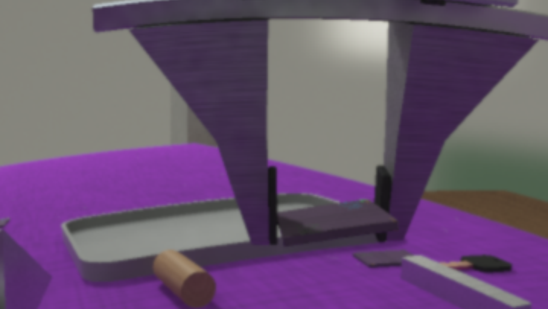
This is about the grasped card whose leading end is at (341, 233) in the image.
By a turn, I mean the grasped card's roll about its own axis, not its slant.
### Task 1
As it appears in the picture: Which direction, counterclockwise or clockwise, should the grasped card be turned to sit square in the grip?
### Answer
Clockwise
